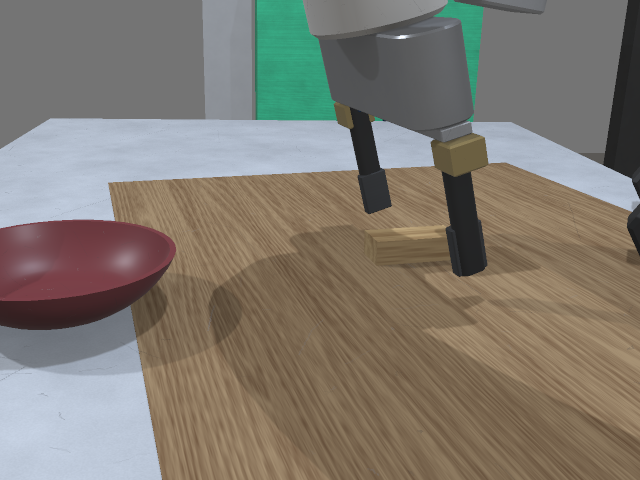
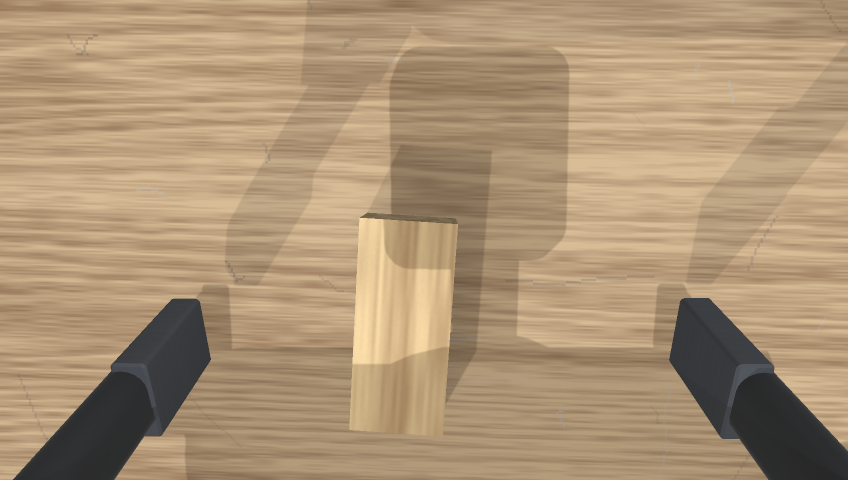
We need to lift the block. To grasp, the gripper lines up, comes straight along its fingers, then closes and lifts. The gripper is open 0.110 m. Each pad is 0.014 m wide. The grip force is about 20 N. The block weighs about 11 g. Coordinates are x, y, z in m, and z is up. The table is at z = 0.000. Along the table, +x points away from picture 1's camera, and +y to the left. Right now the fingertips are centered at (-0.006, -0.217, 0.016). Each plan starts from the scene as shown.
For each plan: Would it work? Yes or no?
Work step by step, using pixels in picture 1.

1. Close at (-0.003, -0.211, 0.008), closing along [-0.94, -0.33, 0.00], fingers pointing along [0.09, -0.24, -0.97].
Open fingertips: (371, 220) and (454, 278)
Their height above the table: 0.008 m
Way in: clear.
The fingers overlap it by 0.009 m from their tips.
Width at the pads: 0.022 m
Once gripped, the pads press on it head-on.
Weight: about 11 g
Center of mass: (411, 244)
The pads can hold that.
Answer: Yes

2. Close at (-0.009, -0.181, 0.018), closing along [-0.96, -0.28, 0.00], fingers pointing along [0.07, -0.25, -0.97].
Open fingertips: (331, 207) and (394, 264)
Their height above the table: 0.018 m
Way in: clear.
Between the pads: nothing. They close 0.006 m short of it.
Answer: No

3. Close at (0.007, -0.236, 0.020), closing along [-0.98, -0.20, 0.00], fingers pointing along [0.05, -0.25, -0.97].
Open fingertips: (418, 199) and (485, 252)
Their height above the table: 0.020 m
Way in: clear.
Between the pads: nothing. They close 0.004 m short of it.
Answer: No
